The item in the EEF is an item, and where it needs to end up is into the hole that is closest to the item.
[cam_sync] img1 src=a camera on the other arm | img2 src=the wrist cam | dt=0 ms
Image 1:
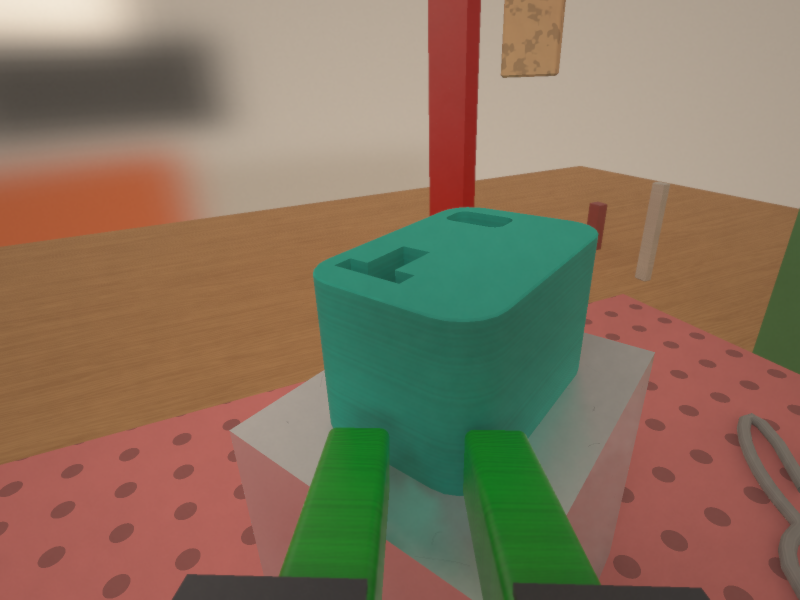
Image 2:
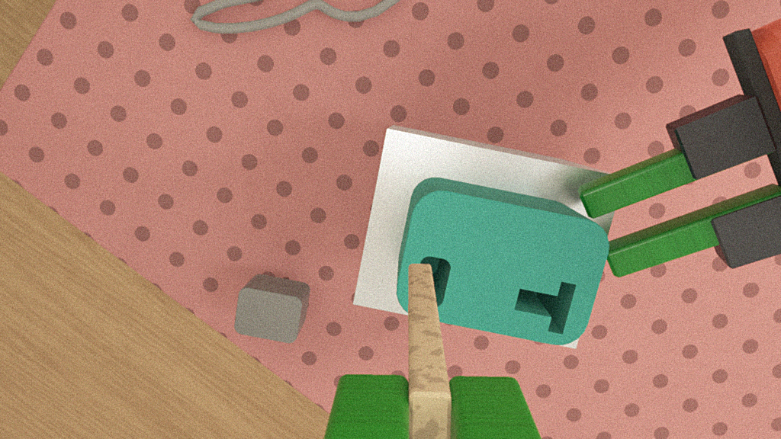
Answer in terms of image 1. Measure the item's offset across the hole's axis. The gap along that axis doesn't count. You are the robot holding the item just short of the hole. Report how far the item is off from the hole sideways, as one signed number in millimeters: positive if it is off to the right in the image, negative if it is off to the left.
+13.2 mm
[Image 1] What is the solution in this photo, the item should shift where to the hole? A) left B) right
A
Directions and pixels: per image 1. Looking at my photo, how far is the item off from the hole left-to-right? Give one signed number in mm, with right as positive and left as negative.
+13.2 mm
